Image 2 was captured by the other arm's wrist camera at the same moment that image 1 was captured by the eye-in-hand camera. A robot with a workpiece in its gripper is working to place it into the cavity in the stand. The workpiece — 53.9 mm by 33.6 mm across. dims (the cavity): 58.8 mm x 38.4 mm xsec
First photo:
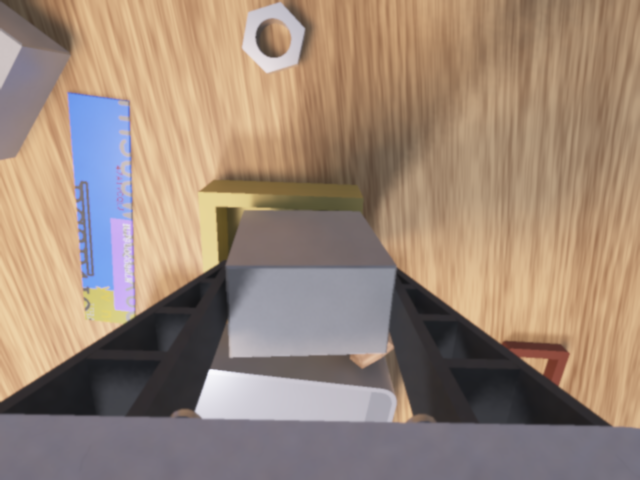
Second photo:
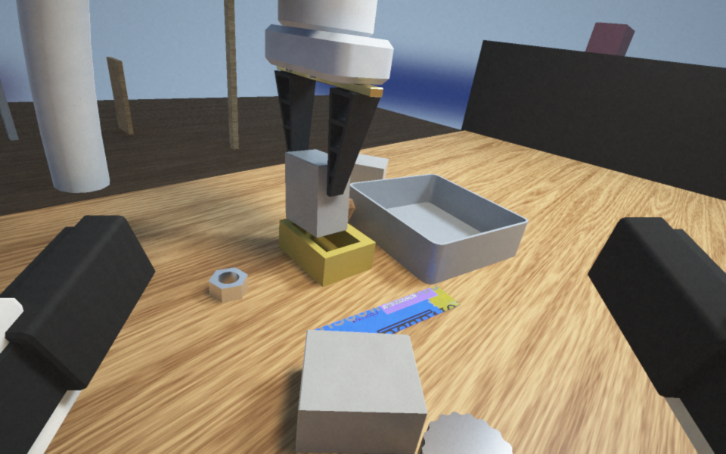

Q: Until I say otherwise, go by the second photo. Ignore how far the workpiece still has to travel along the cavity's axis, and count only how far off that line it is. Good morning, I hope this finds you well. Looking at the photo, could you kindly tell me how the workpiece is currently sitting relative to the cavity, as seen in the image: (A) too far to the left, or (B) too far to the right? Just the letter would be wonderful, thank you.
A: A
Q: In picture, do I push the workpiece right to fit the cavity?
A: Yes
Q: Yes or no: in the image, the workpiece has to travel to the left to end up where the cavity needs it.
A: No
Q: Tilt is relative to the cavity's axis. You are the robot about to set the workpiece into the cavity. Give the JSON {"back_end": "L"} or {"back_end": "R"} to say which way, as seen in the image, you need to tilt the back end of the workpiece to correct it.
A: {"back_end": "R"}
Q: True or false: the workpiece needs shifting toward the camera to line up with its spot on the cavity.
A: True
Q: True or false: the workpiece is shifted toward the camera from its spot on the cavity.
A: False
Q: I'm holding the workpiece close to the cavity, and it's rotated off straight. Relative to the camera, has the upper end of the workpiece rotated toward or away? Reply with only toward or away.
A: away
